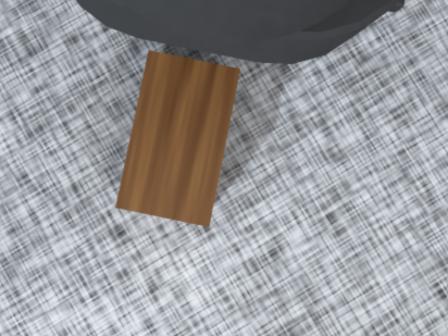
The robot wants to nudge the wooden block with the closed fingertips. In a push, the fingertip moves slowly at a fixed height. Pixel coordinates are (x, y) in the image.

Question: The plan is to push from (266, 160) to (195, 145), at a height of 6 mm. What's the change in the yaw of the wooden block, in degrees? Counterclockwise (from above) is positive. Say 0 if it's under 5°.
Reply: 0
